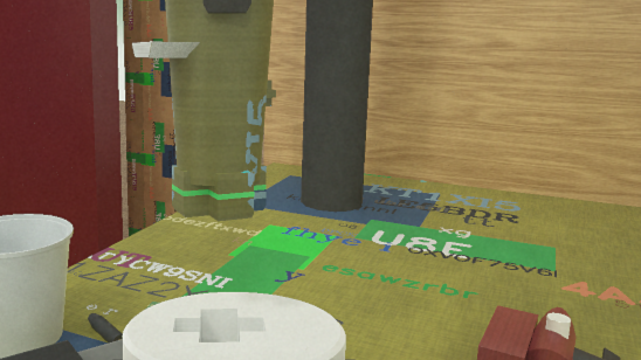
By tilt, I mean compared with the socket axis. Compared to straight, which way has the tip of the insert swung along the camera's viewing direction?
Away from the camera
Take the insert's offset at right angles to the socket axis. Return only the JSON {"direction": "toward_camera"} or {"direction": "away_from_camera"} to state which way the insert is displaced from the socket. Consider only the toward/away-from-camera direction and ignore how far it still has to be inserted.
{"direction": "away_from_camera"}
